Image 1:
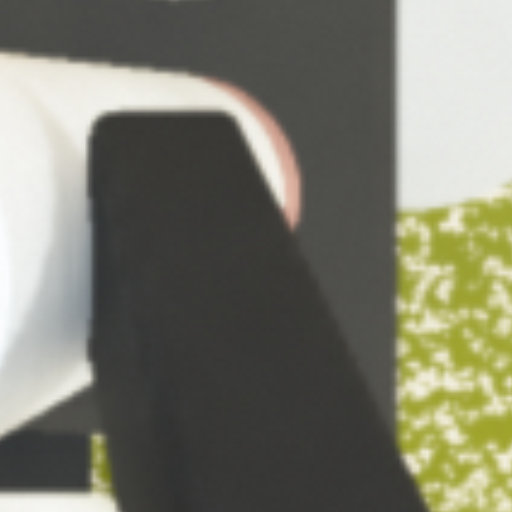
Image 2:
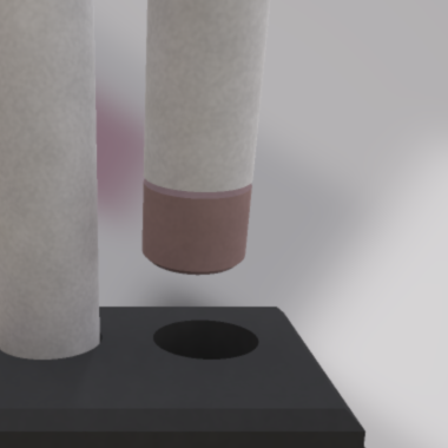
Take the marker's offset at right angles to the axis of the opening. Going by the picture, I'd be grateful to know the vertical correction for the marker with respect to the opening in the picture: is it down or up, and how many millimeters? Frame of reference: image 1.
Down, 2 mm
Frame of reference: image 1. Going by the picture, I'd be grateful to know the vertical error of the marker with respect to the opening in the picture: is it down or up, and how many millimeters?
Up, 2 mm
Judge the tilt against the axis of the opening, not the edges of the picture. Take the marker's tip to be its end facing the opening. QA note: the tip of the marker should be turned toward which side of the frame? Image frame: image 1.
Left
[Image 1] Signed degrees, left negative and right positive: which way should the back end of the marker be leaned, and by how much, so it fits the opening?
+9°
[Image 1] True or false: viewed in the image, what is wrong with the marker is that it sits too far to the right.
True
